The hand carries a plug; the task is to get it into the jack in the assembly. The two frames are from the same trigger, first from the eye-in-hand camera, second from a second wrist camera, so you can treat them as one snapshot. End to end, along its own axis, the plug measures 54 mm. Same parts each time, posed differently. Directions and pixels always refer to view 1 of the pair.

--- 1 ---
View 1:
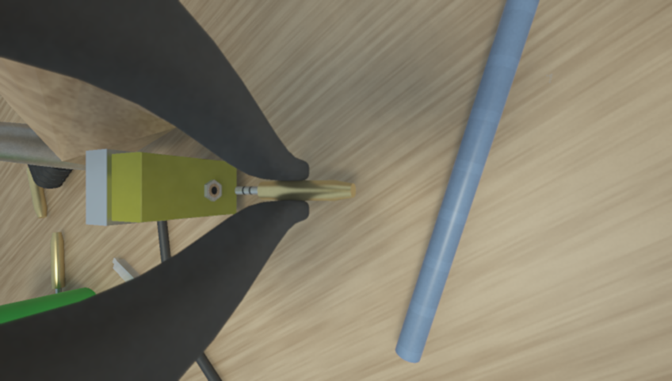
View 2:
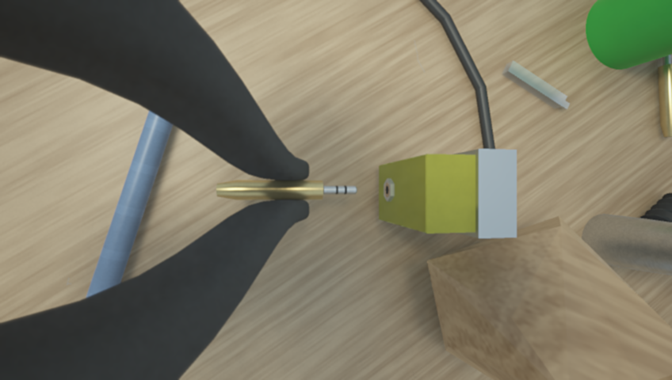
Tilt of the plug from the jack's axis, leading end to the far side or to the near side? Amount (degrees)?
0 deg
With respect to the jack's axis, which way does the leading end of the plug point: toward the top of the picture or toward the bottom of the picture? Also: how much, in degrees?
0 deg
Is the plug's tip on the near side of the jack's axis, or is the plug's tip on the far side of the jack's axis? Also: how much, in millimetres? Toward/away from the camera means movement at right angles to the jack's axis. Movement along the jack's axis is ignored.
0 mm
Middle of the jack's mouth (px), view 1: x=214, y=190

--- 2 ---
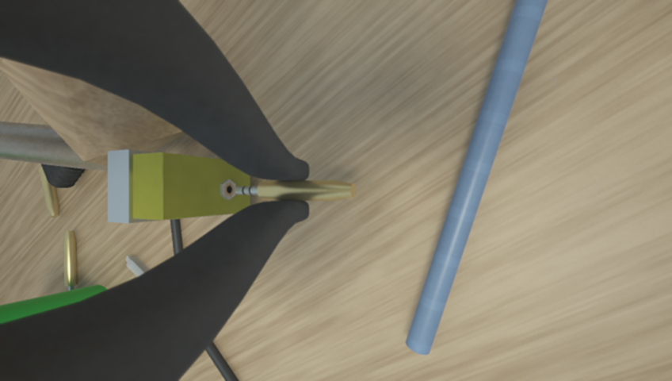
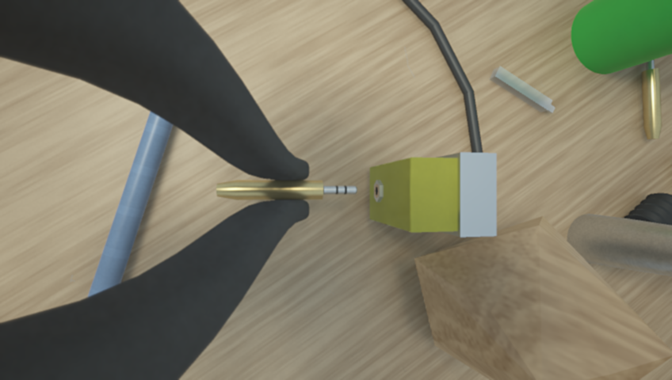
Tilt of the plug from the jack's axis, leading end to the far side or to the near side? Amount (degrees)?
0 deg
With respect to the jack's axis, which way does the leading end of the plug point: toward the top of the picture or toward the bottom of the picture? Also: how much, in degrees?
0 deg
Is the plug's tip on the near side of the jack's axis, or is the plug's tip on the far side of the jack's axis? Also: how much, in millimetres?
Near side, 7 mm
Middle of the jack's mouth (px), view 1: x=229, y=189

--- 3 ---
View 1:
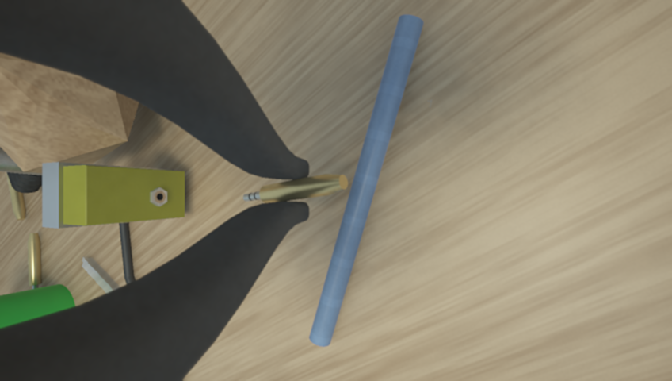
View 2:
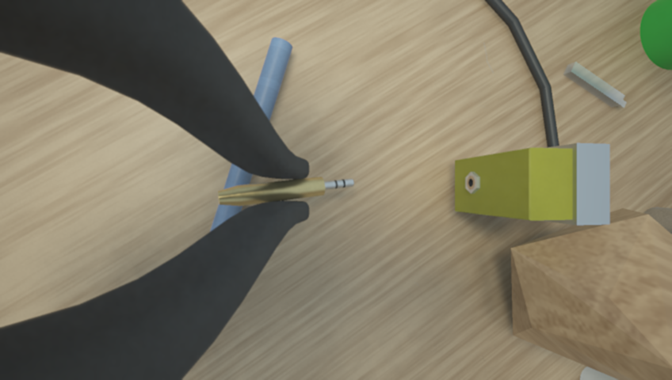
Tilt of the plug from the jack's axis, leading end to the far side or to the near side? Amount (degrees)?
Far side, 12 deg
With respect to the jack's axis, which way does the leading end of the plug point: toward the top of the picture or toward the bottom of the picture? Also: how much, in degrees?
Down, 6 deg
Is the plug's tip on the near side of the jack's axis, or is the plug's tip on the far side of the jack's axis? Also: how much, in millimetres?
Far side, 3 mm
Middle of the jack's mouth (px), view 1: x=159, y=196

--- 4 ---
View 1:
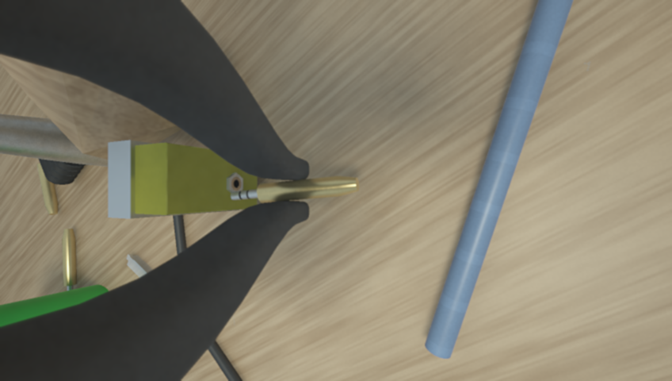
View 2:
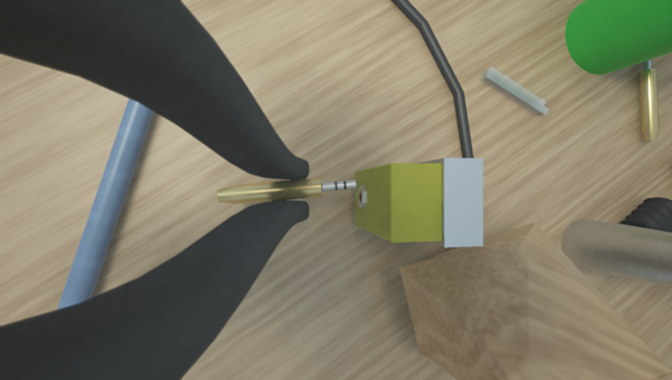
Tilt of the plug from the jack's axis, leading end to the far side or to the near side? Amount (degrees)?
Near side, 8 deg
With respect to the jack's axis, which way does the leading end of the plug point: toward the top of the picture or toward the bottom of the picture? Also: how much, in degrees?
Down, 5 deg
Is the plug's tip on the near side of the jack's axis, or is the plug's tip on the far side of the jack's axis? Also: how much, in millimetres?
Near side, 6 mm
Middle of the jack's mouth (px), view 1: x=236, y=183

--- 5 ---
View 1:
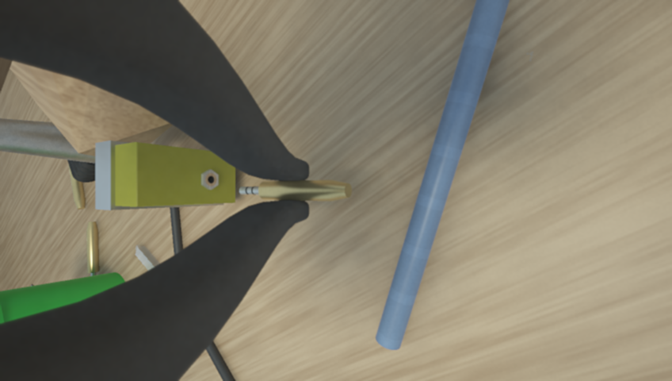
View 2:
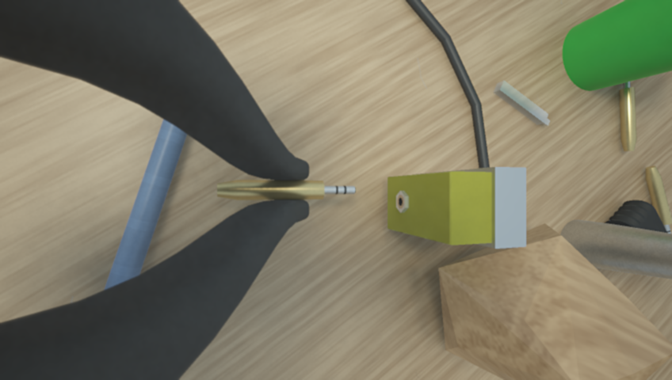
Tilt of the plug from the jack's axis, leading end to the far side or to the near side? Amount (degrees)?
0 deg
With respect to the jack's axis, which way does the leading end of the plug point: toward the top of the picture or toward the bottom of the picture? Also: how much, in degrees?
0 deg
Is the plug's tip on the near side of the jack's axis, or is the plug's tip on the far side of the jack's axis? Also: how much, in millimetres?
0 mm
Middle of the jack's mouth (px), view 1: x=211, y=179

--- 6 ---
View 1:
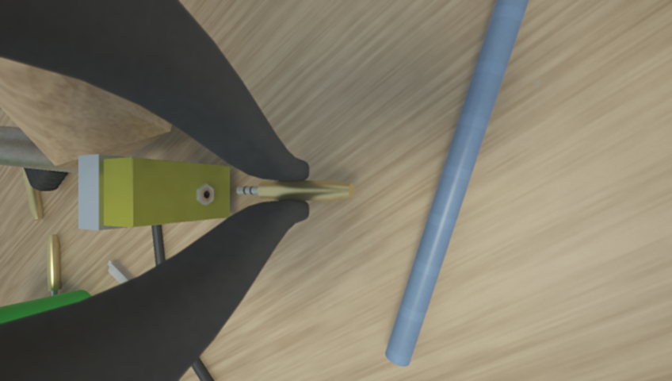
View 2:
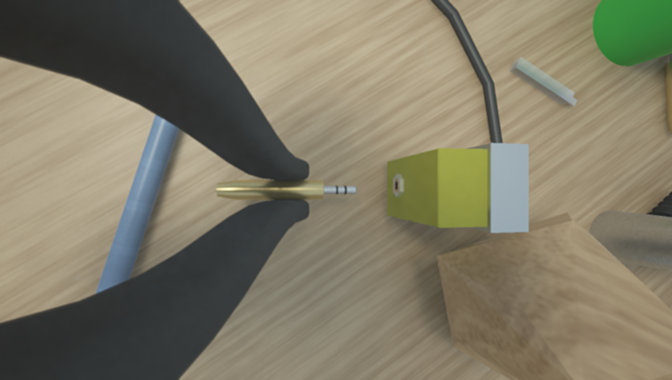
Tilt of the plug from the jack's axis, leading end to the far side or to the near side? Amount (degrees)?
Far side, 2 deg
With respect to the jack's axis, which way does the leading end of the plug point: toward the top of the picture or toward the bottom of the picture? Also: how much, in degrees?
0 deg
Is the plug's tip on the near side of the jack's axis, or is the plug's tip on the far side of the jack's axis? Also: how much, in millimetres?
Far side, 2 mm
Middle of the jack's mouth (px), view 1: x=206, y=194
